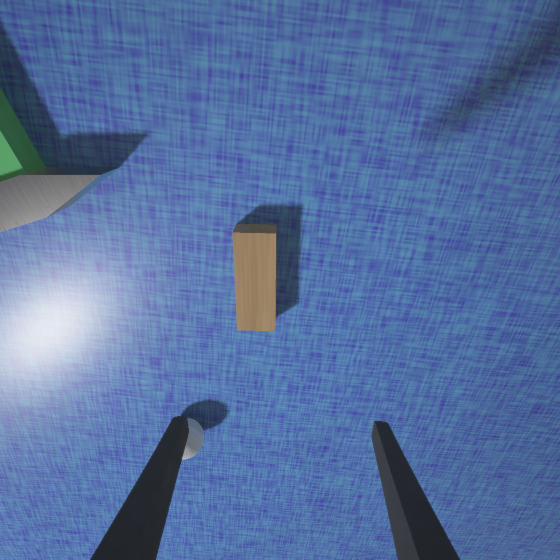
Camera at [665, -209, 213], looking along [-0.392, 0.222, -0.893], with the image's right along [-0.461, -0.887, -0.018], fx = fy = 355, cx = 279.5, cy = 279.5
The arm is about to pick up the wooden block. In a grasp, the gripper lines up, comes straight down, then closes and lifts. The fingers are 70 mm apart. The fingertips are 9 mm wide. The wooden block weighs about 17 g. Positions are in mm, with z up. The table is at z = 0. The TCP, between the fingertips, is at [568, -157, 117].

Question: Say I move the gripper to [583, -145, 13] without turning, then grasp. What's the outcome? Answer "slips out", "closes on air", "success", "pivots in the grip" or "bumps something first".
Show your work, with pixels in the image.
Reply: Open fingertips: [199, 281] and [310, 283]
Their height above the table: 13 mm
Way in: clear.
The fingers overlap it by 3 mm from their tips.
Width at the pads: 24 mm
Once gripped, the pads press on it head-on.
Weight: about 17 g
Center of mass: [256, 279], 0 mm horizontally from the middle of where it's gripped
The pads can hold that.
Answer: success
